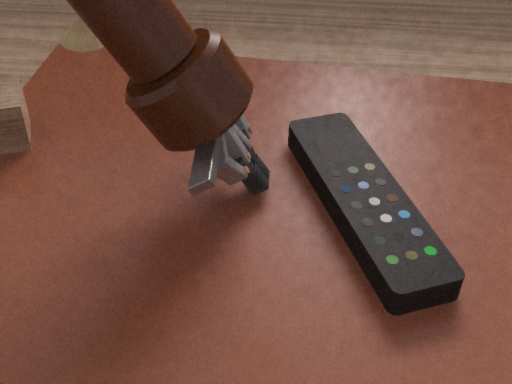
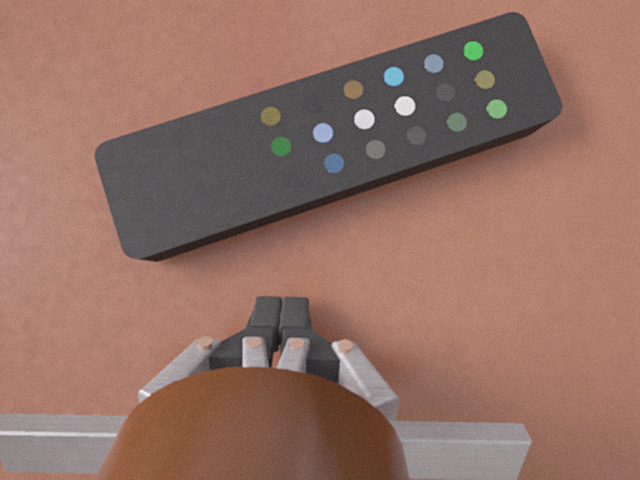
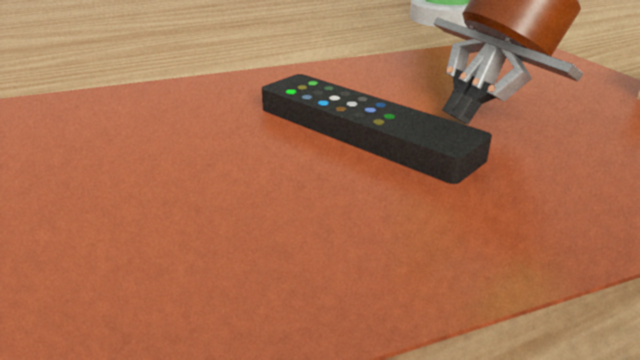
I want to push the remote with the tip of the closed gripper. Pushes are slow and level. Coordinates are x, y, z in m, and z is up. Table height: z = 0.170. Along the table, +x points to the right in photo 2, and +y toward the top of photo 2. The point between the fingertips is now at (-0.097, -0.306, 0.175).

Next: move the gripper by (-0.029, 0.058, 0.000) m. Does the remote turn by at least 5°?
Yes

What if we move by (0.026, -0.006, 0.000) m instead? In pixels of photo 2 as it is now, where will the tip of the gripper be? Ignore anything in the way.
(350, 325)

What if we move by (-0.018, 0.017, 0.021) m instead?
(223, 260)

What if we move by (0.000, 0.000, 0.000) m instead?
(282, 308)
